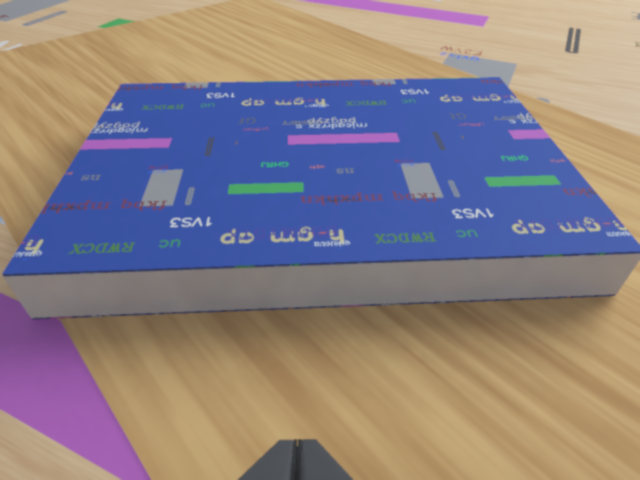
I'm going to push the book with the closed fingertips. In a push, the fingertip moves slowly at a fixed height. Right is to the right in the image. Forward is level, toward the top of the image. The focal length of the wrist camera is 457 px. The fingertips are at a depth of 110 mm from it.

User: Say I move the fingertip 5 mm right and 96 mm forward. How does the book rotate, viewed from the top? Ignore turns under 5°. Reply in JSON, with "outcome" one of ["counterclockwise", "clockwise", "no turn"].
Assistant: {"outcome": "no turn"}

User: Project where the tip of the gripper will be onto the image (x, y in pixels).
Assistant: (319, 212)

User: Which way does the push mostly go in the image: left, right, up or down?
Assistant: up

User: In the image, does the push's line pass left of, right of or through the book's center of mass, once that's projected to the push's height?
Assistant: Through it
